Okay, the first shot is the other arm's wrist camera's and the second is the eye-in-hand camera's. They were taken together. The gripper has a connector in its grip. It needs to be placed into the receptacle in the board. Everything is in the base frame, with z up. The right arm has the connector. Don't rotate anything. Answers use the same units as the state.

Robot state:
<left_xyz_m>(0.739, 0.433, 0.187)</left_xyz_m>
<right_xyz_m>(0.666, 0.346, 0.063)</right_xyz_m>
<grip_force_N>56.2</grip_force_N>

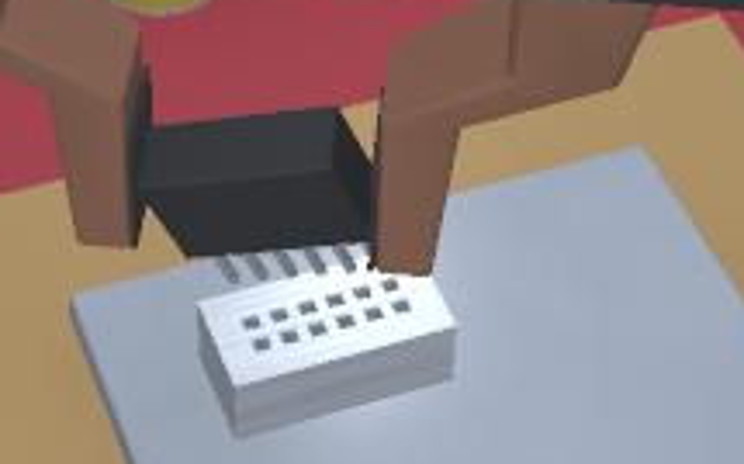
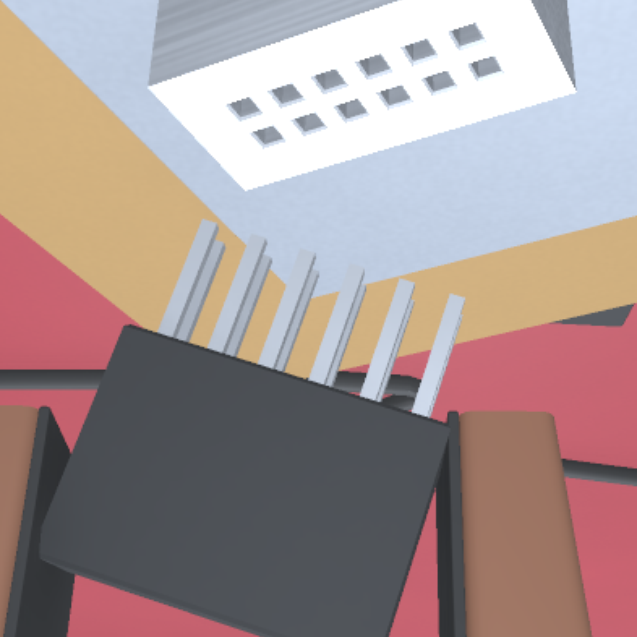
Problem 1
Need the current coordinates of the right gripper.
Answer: (0.666, 0.346, 0.063)
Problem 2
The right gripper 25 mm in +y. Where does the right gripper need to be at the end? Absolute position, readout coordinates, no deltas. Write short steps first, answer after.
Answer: Now at (0.666, 0.346, 0.063)
Move by (0.000, 0.025, 0.000)
x: 0.666 + 0.000 = 0.666
y: 0.346 + 0.025 = 0.371
z: 0.063 + 0.000 = 0.063
=> (0.666, 0.371, 0.063)
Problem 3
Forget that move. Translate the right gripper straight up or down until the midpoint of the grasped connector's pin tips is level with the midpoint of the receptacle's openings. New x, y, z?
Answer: (0.666, 0.346, 0.050)
